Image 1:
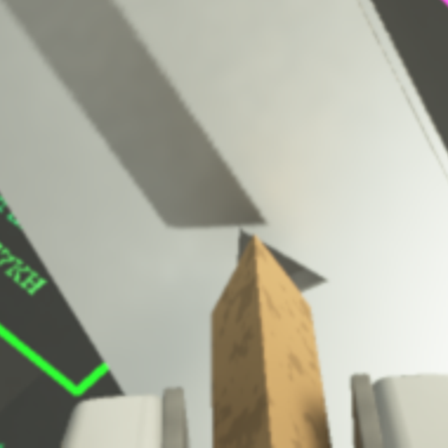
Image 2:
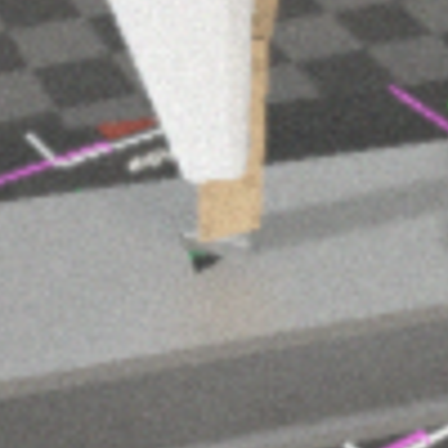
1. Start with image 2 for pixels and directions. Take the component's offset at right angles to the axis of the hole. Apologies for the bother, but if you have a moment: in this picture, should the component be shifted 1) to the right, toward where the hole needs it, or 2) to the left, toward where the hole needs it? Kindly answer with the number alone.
2

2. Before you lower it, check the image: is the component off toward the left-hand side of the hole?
No

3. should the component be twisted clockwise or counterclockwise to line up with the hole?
counterclockwise
